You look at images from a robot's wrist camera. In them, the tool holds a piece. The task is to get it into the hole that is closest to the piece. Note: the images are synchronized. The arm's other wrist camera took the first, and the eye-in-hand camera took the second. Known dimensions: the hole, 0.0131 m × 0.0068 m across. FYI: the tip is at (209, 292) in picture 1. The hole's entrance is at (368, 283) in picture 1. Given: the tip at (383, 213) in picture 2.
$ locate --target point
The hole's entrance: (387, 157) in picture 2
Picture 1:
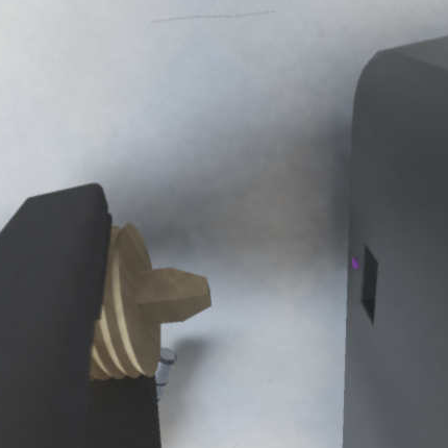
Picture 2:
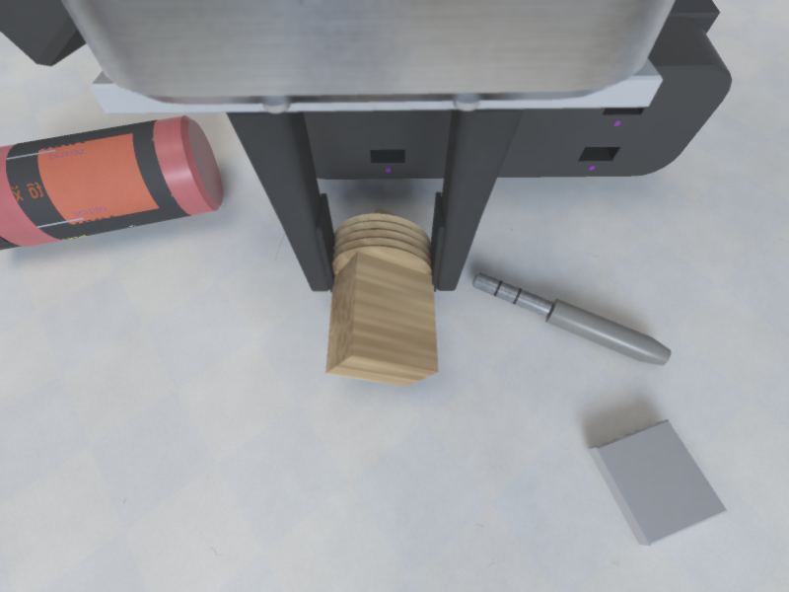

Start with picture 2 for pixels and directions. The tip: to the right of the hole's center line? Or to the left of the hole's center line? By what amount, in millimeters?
1 mm left
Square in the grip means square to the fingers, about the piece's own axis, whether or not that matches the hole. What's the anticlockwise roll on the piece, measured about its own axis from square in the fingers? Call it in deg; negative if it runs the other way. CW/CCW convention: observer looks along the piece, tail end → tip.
-31
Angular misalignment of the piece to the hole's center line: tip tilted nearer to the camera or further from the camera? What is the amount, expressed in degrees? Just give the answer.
0°
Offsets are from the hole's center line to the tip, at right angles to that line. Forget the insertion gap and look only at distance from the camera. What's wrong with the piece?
Too far from the camera.
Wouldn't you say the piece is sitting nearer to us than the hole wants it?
No
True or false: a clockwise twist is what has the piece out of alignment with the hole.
True
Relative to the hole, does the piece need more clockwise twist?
No.
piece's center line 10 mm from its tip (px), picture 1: (157, 297)
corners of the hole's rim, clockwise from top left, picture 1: (363, 241), (377, 263), (373, 324), (360, 300)
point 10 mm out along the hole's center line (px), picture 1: (307, 290)
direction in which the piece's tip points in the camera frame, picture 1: [0.96, -0.13, -0.23]
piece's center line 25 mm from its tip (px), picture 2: (382, 273)
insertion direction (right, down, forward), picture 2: [0.00, -0.89, 0.46]
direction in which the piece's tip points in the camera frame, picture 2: [0.00, -0.89, 0.46]
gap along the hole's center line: 27 mm
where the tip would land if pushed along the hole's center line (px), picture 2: (384, 158)
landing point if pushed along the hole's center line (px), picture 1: (367, 274)
